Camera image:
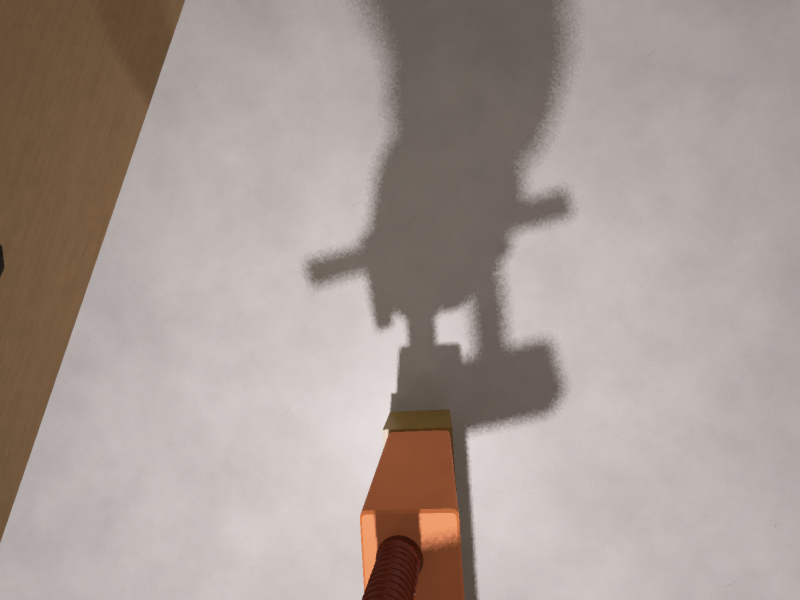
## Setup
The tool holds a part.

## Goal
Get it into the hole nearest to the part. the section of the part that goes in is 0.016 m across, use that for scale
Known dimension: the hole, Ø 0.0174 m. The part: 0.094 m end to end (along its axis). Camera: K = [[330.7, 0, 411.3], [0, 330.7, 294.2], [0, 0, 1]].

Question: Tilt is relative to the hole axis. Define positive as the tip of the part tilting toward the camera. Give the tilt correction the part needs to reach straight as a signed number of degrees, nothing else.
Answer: 3
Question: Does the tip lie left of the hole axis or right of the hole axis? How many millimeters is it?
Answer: Left, 0.2 mm
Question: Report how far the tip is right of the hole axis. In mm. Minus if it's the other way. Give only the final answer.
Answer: -0.2
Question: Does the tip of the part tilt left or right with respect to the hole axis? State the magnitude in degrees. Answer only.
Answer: Right, 5°
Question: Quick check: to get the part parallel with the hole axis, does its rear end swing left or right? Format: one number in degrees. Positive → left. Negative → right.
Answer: -5
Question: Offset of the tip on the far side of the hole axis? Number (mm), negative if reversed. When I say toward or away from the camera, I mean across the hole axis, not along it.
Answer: -0.5
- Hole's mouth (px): (399, 559)
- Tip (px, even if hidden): (398, 562)
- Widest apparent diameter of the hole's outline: 50 px
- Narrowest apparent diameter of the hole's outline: 47 px
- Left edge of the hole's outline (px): (375, 554)
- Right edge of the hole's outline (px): (423, 564)
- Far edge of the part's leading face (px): (395, 583)
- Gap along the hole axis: 1.8 mm
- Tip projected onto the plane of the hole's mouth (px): (399, 558)
